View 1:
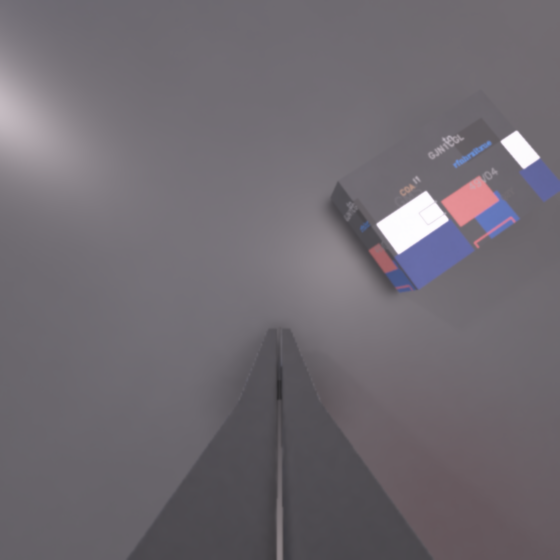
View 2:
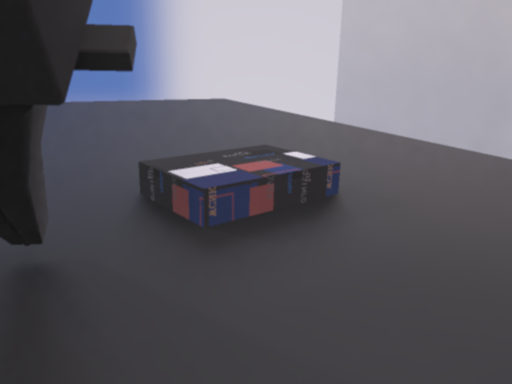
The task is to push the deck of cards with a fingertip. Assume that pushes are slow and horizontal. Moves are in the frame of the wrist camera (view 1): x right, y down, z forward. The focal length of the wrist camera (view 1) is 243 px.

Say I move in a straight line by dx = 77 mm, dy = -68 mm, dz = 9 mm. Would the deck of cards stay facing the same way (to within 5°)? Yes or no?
Yes

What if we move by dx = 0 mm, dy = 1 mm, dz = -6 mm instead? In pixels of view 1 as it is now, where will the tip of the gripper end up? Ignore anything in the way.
(279, 341)
